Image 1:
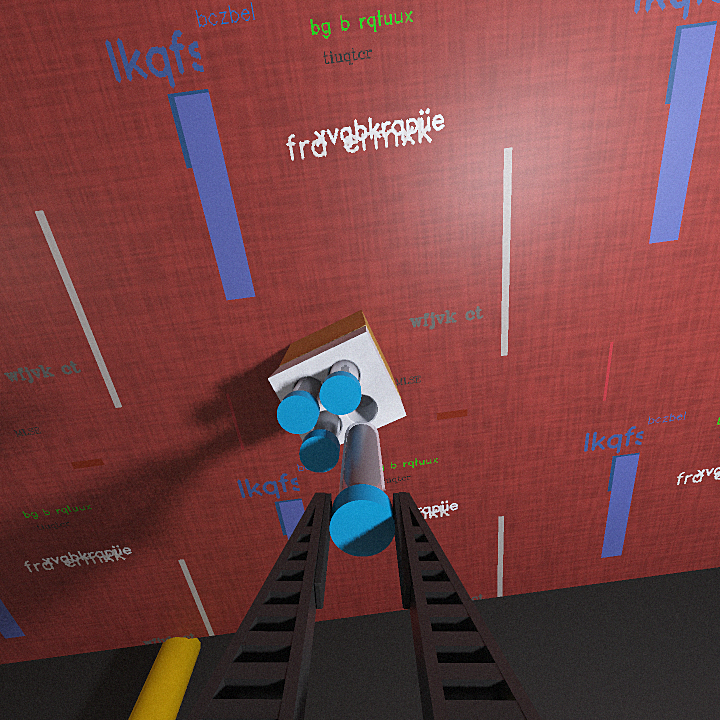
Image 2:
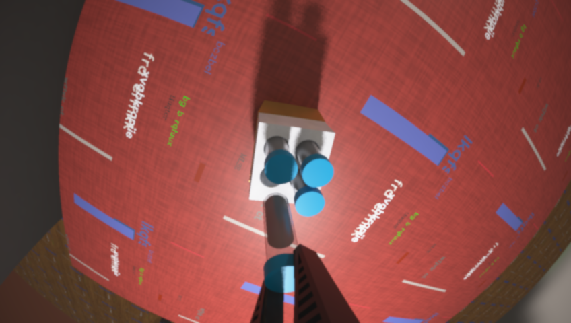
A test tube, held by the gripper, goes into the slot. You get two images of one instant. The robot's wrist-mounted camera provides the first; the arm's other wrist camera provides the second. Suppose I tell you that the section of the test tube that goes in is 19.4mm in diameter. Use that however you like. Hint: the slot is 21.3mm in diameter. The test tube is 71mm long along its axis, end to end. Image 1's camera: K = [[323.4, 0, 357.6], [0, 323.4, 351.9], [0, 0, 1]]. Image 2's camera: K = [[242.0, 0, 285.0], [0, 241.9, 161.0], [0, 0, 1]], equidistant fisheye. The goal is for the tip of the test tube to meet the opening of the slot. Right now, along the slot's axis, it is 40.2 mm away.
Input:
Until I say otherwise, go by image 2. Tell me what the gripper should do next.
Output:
It's lined up and straight, so slide it straight in.
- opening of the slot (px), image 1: [361, 409]
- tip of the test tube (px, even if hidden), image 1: [361, 436]
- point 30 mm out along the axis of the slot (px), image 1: [361, 428]
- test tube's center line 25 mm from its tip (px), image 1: [361, 459]
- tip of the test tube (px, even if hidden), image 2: [275, 203]
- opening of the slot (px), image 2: [271, 176]
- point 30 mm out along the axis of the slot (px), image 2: [274, 195]
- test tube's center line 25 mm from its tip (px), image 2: [278, 224]
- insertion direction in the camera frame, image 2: [-0.11, -0.42, 0.90]
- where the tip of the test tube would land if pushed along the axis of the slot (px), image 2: [271, 177]
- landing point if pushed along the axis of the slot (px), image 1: [361, 409]
